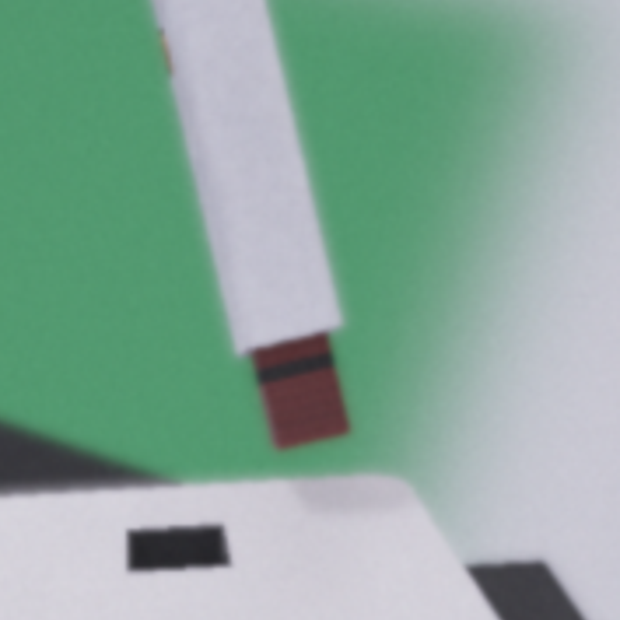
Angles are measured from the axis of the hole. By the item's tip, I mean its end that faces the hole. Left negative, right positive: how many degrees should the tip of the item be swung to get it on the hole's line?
-10.9°
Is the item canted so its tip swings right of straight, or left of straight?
Right
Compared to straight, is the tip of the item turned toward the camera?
Yes
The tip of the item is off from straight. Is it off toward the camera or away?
toward
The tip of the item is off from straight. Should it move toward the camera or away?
away
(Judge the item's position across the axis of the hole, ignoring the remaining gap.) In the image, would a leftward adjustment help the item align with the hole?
Yes
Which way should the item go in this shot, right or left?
It should go left.
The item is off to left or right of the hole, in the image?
Right
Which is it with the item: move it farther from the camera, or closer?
Move it closer to the camera, 7.7 mm.
